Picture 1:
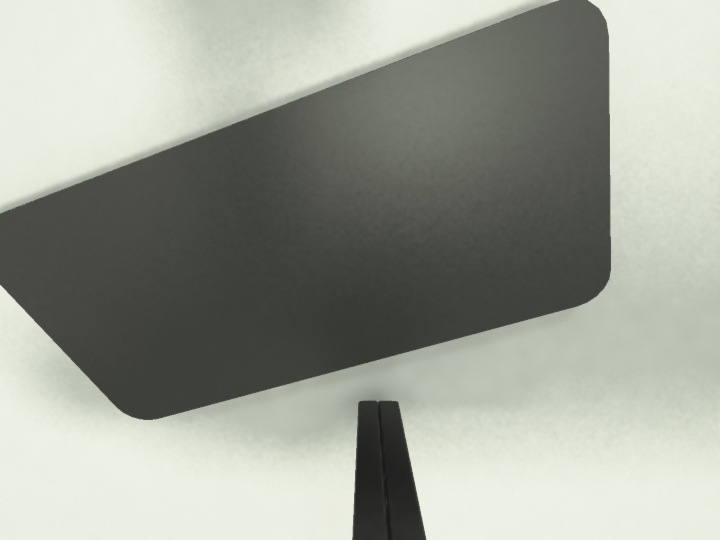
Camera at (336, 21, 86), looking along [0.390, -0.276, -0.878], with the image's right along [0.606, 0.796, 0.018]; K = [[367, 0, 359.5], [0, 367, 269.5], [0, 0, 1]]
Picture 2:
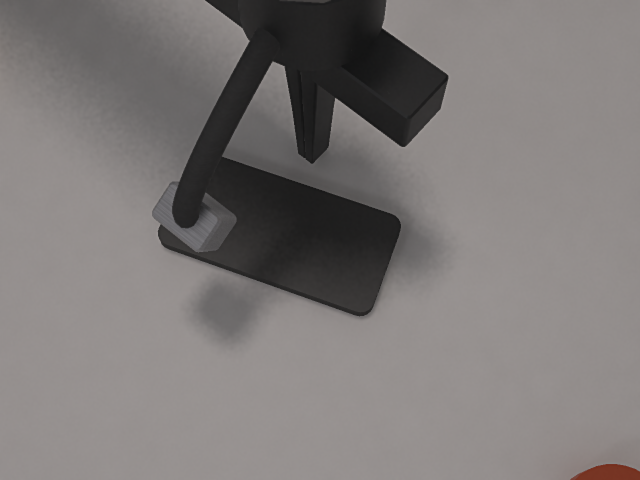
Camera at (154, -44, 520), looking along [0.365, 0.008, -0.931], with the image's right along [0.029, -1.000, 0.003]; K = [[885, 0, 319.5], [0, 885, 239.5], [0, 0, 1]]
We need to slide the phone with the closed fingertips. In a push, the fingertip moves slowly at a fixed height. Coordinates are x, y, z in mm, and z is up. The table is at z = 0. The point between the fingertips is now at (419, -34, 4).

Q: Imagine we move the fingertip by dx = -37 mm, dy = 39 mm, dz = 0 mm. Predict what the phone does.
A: It slides, and turns counterclockwise by about 25° (seen from above).
